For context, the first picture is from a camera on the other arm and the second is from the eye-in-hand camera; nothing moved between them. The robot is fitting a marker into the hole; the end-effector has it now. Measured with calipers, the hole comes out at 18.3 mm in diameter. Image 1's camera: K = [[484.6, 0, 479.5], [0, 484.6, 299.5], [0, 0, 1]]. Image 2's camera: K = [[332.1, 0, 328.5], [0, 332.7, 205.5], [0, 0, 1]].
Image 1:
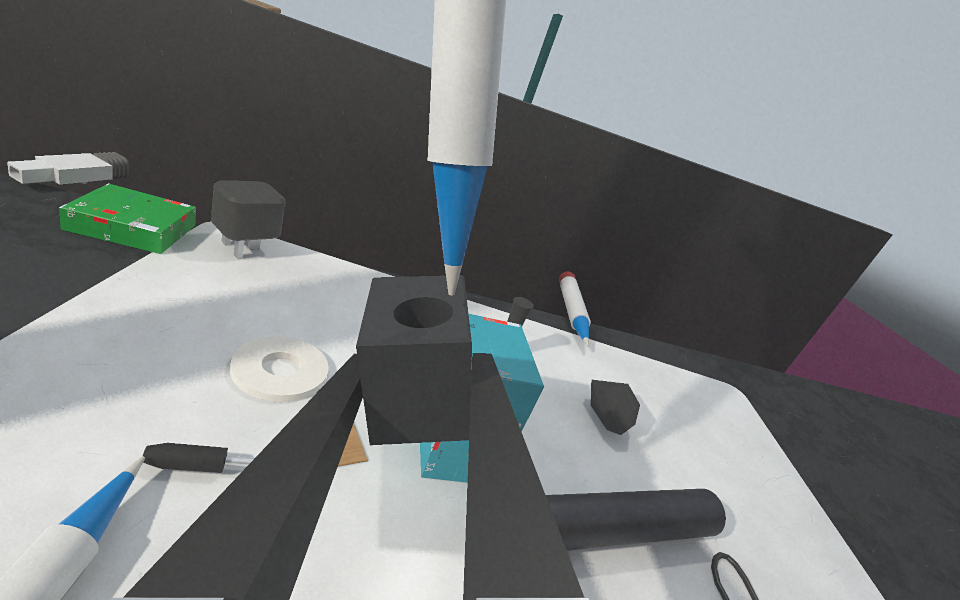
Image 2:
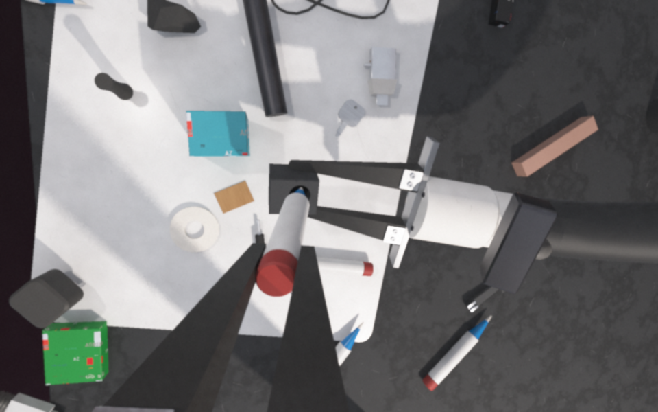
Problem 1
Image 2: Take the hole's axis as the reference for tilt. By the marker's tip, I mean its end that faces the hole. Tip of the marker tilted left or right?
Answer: Right

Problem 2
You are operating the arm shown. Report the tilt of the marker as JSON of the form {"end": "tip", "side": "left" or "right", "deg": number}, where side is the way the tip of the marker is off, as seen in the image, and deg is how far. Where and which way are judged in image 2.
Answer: {"end": "tip", "side": "right", "deg": 9}

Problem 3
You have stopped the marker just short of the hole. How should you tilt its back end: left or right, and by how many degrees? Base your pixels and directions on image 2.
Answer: Right, 9°

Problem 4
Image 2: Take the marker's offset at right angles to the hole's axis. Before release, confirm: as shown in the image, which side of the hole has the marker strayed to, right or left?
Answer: Right

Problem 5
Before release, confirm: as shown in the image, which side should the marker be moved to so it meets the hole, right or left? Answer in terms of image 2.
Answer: Left

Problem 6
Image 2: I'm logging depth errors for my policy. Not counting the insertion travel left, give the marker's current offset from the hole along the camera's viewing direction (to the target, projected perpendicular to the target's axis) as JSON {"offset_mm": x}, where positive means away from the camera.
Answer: {"offset_mm": -8.3}

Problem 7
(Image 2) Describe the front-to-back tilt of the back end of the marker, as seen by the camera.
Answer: Leaning toward the camera
